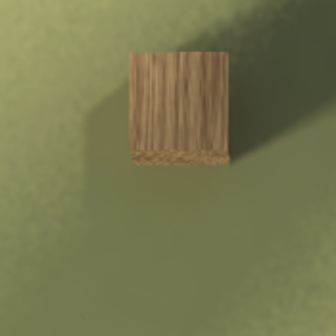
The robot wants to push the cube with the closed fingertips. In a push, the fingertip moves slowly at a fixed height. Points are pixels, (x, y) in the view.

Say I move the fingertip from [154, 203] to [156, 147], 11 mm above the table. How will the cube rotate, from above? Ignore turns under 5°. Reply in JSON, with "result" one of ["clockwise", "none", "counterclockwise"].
{"result": "clockwise"}
